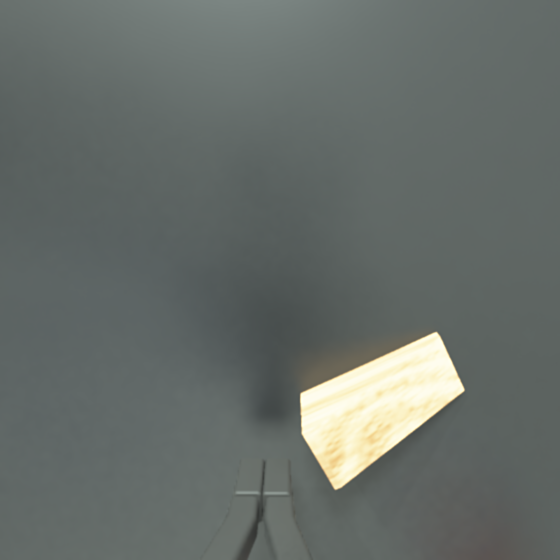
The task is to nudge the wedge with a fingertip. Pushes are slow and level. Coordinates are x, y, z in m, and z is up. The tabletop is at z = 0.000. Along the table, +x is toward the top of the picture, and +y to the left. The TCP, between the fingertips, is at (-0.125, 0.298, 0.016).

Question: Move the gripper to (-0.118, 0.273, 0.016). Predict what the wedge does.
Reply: It slides, and turns counterclockwise by about 15° (seen from above).

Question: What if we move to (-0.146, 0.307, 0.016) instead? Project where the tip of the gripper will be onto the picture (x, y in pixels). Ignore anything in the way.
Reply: (242, 517)

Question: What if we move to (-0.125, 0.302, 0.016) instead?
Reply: (256, 471)

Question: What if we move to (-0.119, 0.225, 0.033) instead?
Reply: (499, 501)

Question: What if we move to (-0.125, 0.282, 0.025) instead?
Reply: (313, 493)

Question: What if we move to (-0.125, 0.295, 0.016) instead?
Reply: (274, 472)

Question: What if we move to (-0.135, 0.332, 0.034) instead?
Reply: (157, 535)
